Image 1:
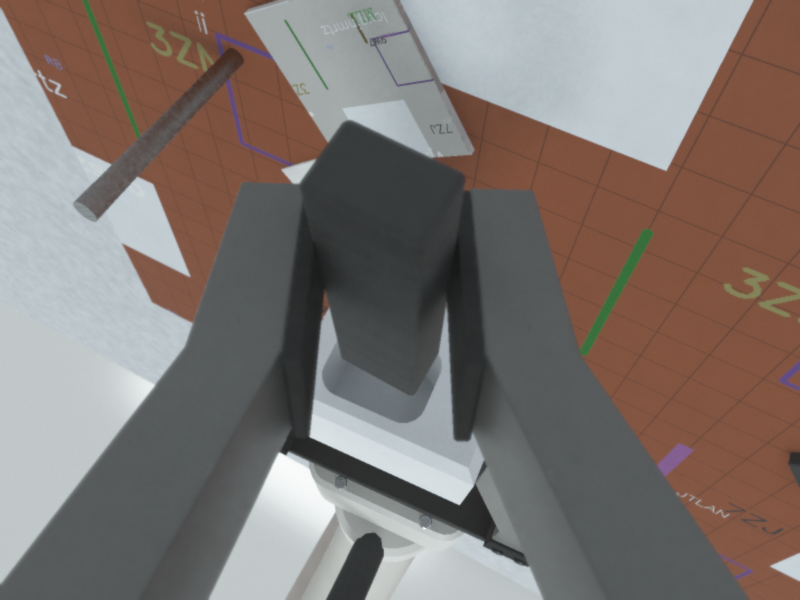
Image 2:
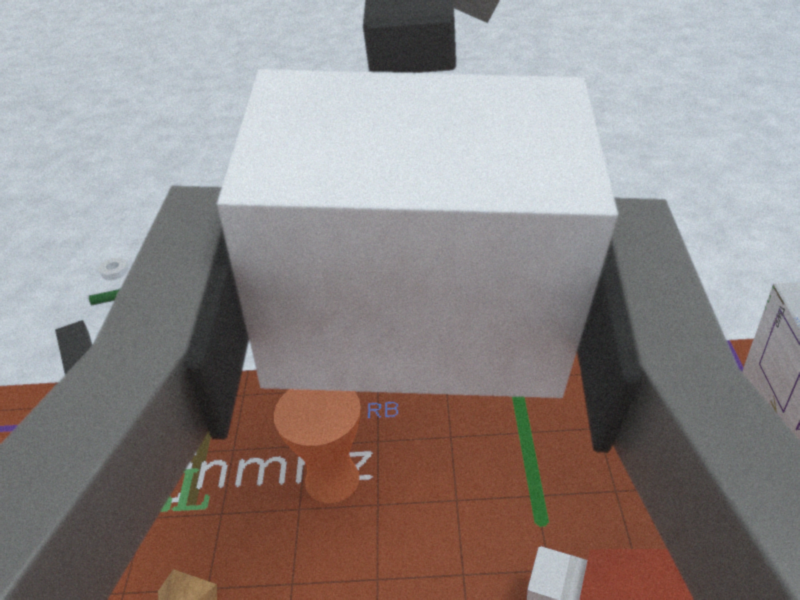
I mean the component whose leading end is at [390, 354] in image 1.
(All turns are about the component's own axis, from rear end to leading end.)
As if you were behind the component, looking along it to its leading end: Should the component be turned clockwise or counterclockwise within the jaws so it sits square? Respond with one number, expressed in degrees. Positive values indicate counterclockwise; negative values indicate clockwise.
29
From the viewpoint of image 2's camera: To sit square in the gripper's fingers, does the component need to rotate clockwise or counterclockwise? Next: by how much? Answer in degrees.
clockwise, 29°
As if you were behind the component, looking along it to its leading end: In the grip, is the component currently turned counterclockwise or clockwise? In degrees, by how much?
clockwise, 29°
